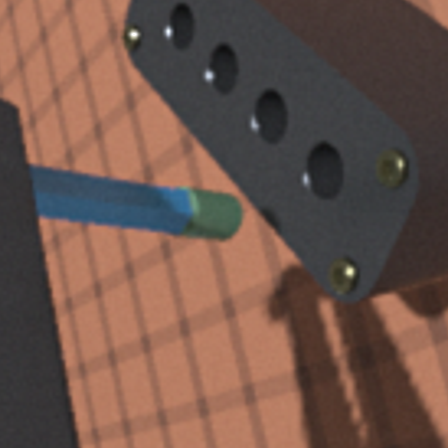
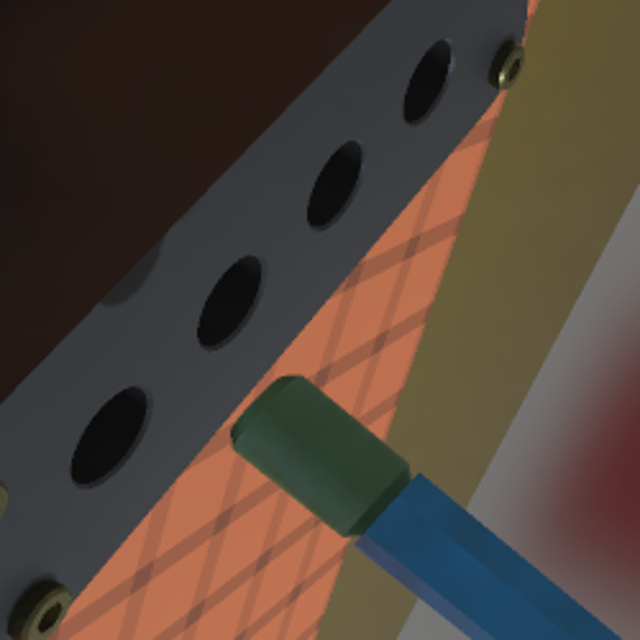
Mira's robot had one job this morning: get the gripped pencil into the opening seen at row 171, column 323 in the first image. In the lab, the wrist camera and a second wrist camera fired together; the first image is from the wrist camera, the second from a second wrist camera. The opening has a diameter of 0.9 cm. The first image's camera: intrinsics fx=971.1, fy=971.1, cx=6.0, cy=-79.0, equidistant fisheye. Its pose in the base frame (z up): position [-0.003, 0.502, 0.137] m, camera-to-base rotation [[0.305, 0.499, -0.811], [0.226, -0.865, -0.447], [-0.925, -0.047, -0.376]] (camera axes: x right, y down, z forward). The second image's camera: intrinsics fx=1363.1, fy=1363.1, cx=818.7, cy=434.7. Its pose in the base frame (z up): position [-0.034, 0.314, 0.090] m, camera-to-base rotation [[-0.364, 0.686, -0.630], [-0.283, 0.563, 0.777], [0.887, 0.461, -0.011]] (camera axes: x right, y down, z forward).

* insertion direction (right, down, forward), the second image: [-0.89, -0.46, 0.01]
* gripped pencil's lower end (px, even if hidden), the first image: (228, 217)
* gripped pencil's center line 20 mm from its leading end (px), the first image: (138, 205)
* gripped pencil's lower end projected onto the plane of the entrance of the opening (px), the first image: (287, 209)
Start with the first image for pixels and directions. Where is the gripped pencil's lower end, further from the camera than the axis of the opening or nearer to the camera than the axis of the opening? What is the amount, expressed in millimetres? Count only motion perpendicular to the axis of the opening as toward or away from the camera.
10.0 mm further
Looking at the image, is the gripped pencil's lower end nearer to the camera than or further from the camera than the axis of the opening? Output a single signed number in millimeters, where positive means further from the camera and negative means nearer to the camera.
10.0
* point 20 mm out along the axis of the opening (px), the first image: (217, 184)
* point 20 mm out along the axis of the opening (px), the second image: (328, 550)
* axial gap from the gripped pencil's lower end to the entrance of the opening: 11.8 mm
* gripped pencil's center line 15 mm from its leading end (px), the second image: (410, 528)
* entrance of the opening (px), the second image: (113, 437)
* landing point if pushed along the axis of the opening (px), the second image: (121, 332)
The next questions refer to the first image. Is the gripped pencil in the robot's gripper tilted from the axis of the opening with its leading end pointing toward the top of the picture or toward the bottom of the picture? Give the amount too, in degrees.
10° down
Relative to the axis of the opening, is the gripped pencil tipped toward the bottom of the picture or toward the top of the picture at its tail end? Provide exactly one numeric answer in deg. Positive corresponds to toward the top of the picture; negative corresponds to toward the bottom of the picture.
10
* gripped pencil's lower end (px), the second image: (257, 403)
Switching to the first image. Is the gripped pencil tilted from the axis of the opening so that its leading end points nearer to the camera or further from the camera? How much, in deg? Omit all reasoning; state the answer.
16° further
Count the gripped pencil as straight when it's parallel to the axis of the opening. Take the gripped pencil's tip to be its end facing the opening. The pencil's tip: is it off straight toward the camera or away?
Away, by 16°.
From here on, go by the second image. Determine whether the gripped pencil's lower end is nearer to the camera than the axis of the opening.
yes
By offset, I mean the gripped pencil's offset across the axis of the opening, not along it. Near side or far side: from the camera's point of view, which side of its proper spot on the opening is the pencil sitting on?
Near side
